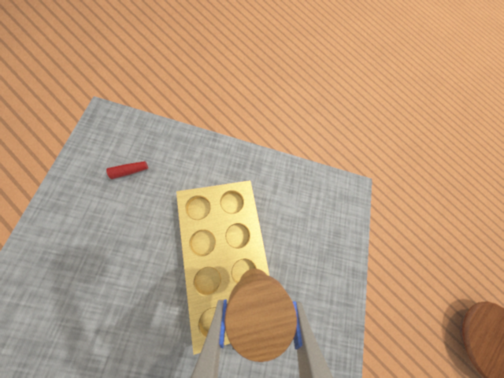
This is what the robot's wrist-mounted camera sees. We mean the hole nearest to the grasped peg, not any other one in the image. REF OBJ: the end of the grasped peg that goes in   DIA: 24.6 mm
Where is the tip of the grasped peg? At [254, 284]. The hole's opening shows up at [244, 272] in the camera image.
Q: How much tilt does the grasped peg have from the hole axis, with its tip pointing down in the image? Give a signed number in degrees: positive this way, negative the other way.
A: -2.7
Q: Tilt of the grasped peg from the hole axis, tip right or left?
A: right
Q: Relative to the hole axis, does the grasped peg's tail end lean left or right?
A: left
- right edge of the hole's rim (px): [256, 271]
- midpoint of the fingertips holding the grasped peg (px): [259, 303]
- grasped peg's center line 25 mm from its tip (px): [256, 296]
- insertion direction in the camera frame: [-0.15, 0.25, 0.96]
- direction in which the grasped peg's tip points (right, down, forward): [-0.04, 0.21, 0.98]
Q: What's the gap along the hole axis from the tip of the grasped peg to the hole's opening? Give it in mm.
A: Unclear from nearly end-on: about 41 to 63 mm. A side view would help.
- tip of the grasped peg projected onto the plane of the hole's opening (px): [246, 272]
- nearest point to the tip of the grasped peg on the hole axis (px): [252, 284]
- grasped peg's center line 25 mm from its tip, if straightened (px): [261, 294]
